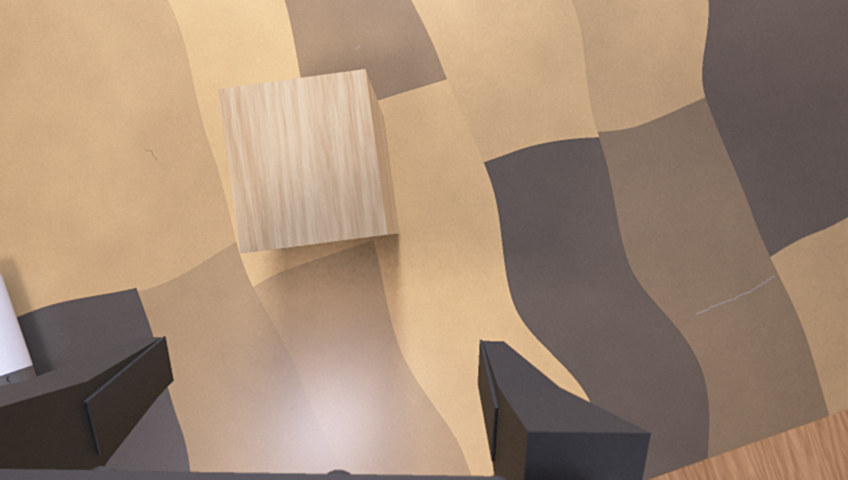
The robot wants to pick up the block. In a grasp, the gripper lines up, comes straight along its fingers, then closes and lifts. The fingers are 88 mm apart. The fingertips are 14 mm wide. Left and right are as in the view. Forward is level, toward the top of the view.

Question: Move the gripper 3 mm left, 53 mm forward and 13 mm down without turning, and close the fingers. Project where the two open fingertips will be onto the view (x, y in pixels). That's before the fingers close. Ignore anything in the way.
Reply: (183, 177) and (464, 179)

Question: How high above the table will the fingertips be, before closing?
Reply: 46 mm

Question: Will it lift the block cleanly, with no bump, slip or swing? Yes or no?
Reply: Yes

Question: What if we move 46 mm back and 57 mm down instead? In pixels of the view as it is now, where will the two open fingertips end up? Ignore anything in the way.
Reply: (253, 425) and (462, 427)

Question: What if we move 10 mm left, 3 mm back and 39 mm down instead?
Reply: (206, 335) and (438, 338)

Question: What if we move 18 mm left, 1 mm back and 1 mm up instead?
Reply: (105, 363) and (415, 366)

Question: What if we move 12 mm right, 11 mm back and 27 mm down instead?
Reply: (253, 366) and (504, 369)
